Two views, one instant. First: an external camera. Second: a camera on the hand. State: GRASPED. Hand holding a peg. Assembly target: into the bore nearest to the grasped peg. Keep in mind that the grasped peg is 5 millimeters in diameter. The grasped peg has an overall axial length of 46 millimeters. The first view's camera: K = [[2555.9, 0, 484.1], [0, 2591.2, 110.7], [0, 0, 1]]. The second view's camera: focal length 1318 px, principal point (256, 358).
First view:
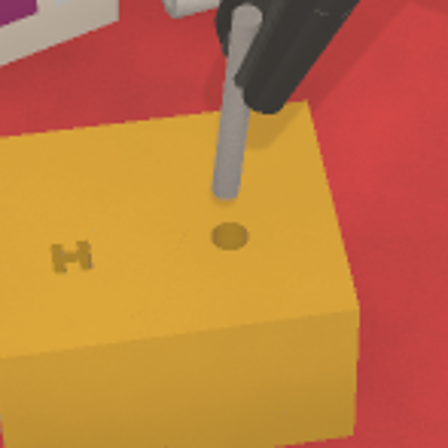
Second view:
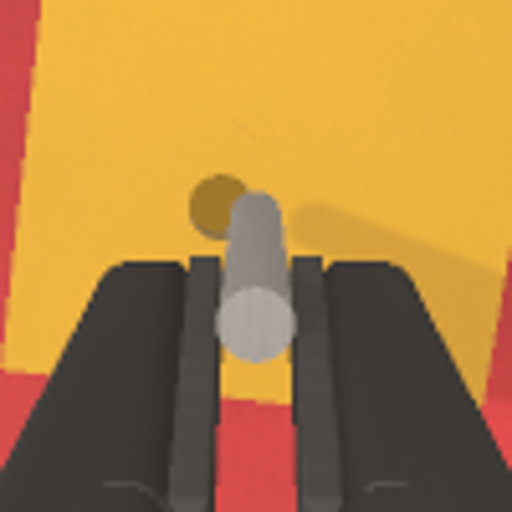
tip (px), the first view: (225, 189)
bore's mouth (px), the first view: (229, 236)
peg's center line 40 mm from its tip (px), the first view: (244, 38)
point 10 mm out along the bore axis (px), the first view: (229, 199)
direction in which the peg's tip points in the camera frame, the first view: [-0.16, 0.65, 0.74]
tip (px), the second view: (255, 216)
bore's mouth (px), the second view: (221, 207)
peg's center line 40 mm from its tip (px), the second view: (255, 306)
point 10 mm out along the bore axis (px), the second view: (226, 215)
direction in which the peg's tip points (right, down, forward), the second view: [0.00, -0.26, 0.97]
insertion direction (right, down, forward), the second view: [-0.08, -0.19, 0.98]
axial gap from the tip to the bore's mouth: 10 mm
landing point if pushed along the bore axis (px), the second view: (248, 208)
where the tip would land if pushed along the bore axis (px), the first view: (225, 224)
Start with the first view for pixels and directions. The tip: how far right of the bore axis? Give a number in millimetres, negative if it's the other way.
-1
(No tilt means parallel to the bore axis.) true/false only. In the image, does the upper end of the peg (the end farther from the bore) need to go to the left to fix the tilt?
true
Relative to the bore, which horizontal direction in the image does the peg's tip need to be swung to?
Right
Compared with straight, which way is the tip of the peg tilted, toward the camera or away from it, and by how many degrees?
Away from the camera, 3.3°
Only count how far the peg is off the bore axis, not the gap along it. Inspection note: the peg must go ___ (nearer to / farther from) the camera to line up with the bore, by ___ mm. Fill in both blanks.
Nearer to, 3 mm
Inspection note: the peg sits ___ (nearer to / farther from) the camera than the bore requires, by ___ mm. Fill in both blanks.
Farther from, 3 mm
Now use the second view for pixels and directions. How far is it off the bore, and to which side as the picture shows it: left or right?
3 mm to the right
